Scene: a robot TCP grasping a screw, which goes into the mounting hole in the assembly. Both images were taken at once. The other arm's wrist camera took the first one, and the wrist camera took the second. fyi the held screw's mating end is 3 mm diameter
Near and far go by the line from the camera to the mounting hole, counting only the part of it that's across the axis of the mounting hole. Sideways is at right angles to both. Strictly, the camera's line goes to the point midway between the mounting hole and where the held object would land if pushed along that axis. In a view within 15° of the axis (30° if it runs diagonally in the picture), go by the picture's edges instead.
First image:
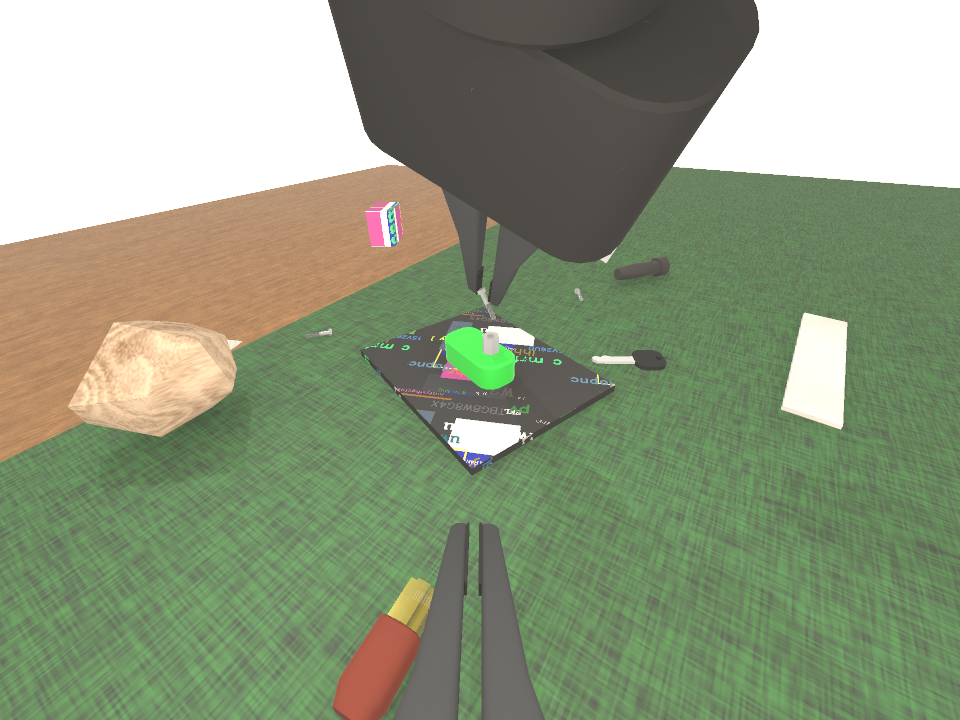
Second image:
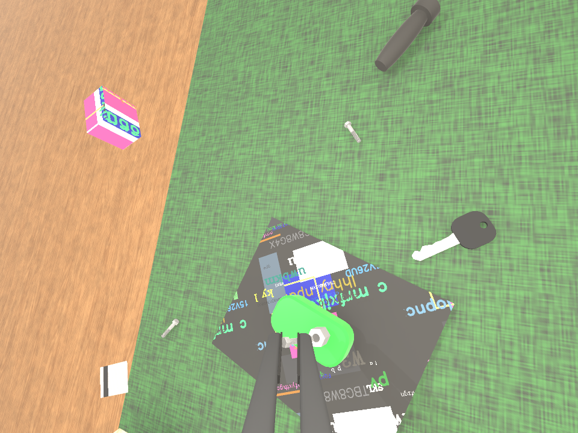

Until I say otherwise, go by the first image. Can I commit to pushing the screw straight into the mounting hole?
No. Tilt the screw's back end 24 degrees to the right and 13 degrees toward the viewer, pivoting on its tip. Move the screw 1.9 mm to the left. Then slide it straight in.
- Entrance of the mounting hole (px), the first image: (490, 335)
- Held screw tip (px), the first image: (493, 318)
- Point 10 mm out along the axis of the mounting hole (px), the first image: (490, 321)
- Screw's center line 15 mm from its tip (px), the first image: (483, 295)
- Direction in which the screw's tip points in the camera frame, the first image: [0.41, 0.85, 0.32]
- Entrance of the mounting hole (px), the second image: (315, 337)
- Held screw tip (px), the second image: (311, 339)
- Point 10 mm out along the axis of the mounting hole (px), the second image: (309, 340)
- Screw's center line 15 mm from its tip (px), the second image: (289, 341)
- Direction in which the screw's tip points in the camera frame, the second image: [0.77, 0.17, 0.62]
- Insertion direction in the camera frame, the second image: [0.39, 0.22, 0.89]
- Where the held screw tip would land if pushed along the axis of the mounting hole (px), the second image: (318, 335)
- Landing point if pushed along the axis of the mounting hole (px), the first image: (493, 335)
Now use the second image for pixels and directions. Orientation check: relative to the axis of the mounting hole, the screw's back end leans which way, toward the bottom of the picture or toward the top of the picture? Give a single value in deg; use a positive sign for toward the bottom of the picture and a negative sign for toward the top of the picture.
-13
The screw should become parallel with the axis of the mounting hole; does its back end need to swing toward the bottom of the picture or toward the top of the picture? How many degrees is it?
Down, 13 degrees
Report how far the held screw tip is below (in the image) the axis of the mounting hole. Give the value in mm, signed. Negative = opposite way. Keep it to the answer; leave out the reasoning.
-0.5
